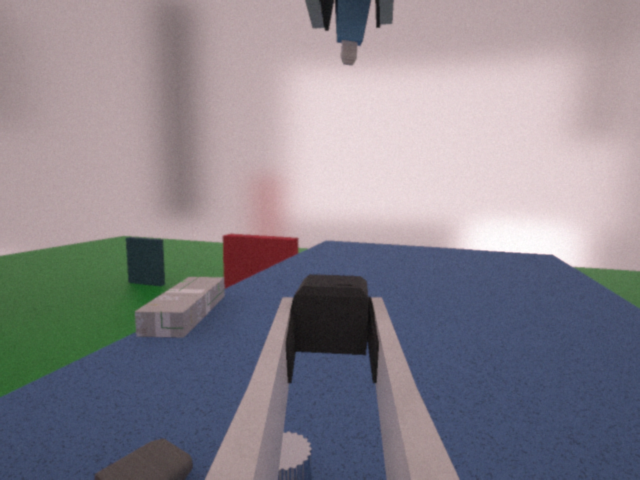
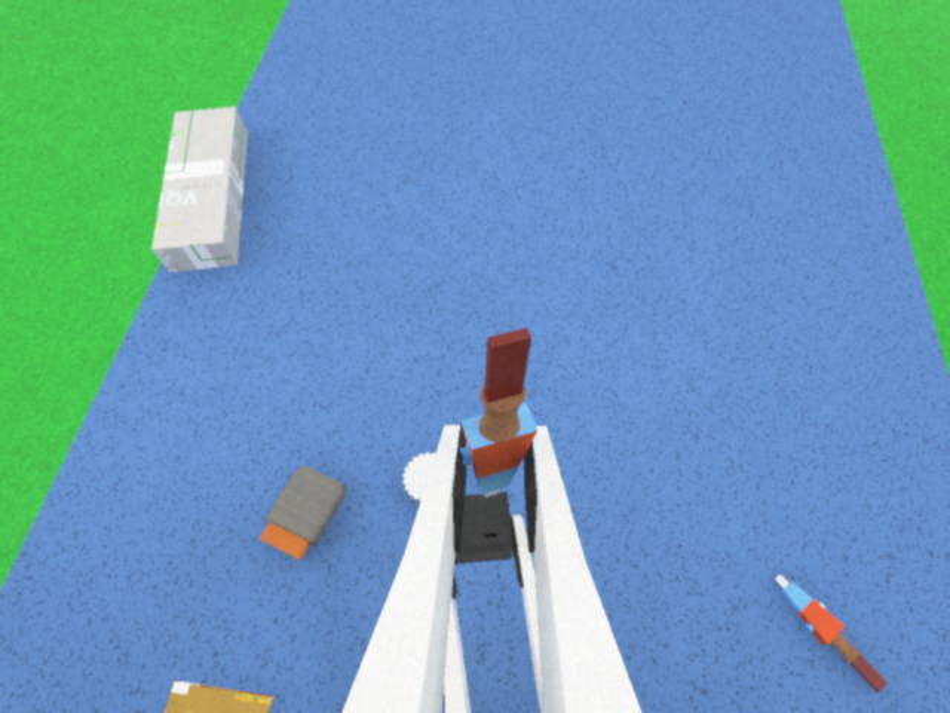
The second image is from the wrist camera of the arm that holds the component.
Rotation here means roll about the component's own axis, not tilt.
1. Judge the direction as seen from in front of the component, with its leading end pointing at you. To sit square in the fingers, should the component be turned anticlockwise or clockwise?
anticlockwise
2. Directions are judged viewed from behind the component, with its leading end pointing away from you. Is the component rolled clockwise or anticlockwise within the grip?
anticlockwise
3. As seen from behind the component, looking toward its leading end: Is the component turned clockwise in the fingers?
no
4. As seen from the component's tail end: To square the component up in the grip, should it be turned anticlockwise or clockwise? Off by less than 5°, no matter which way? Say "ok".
clockwise
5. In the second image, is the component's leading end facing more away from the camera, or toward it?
away
